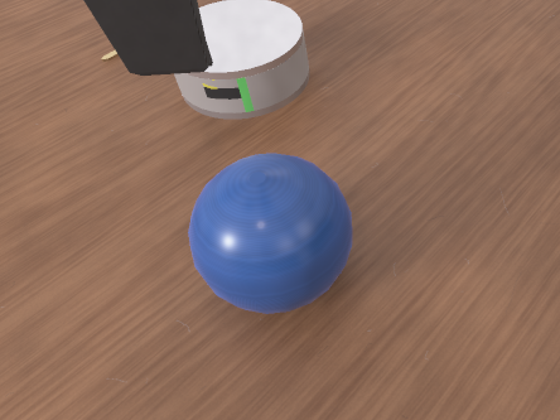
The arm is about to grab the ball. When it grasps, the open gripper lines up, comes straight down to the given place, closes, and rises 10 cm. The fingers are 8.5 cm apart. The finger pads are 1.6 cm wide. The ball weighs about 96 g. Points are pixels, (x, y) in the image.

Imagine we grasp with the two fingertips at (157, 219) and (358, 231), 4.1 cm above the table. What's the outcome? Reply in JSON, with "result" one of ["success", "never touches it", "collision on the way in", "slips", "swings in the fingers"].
{"result": "success"}
